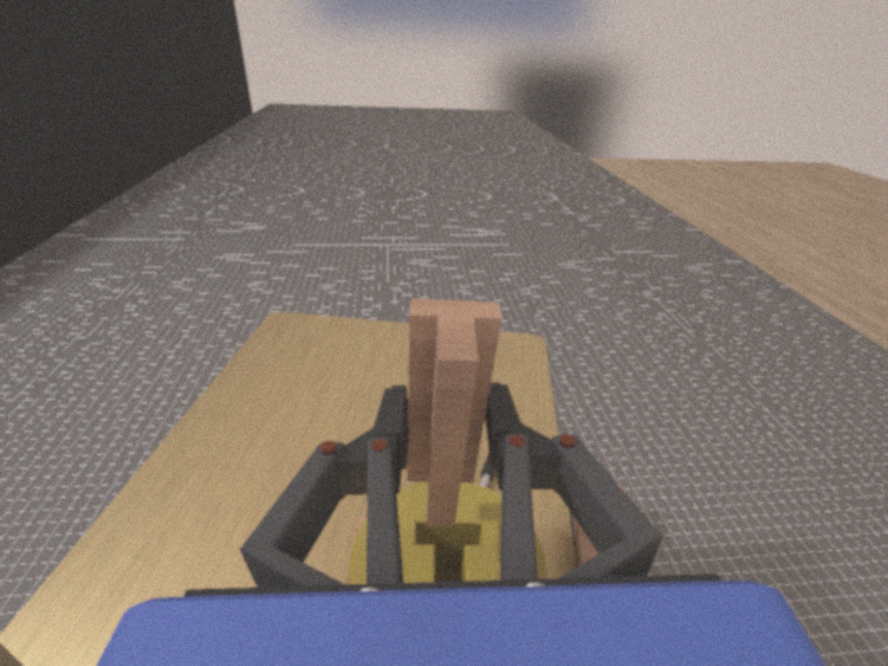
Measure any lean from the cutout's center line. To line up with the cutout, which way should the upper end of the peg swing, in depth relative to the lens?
Away from the lens

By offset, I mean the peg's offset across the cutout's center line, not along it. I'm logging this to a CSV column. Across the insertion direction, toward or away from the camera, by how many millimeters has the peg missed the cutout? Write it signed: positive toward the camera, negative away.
-5.5

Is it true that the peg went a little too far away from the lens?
Yes

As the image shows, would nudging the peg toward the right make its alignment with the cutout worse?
No

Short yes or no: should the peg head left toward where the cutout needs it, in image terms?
No
